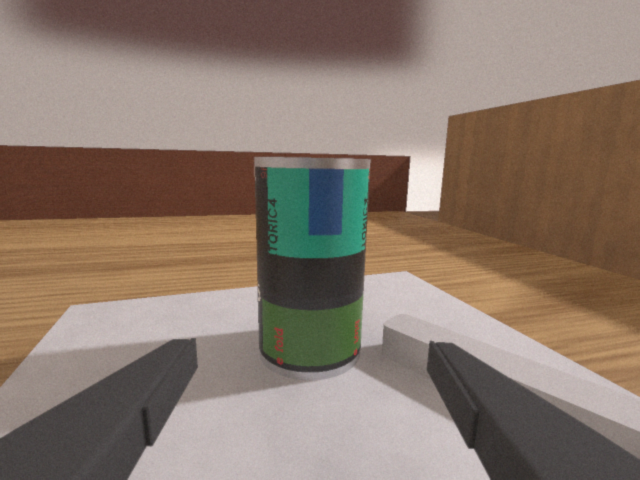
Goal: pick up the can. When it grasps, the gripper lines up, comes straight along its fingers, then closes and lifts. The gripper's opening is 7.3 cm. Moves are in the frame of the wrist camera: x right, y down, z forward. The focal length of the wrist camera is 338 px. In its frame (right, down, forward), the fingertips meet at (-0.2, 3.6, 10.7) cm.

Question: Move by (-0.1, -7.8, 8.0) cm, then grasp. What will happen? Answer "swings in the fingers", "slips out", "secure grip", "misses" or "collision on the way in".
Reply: secure grip

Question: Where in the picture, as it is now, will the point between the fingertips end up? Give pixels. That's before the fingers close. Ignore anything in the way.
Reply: (314, 164)

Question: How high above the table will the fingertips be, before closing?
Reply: 11.9 cm
